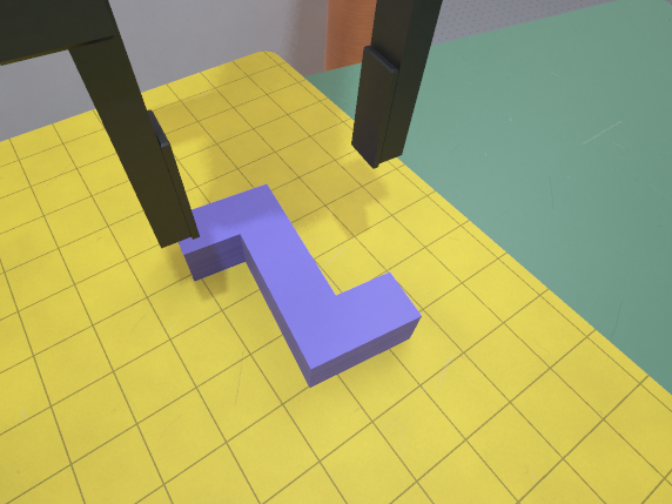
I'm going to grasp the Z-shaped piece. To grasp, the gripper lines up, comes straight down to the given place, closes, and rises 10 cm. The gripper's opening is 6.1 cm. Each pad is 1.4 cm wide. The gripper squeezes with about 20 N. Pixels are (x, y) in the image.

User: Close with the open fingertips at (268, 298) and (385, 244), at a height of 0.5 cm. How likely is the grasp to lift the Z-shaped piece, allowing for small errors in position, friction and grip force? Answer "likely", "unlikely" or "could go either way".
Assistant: could go either way
